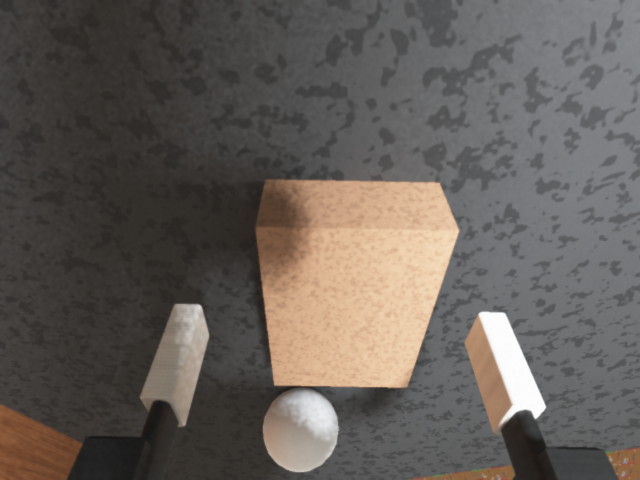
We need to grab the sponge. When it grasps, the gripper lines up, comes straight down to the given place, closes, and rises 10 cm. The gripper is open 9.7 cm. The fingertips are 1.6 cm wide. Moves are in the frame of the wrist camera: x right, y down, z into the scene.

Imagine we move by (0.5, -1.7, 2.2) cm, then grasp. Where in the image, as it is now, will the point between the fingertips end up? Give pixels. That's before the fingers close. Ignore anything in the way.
(347, 271)

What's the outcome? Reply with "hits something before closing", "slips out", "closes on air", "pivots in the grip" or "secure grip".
secure grip
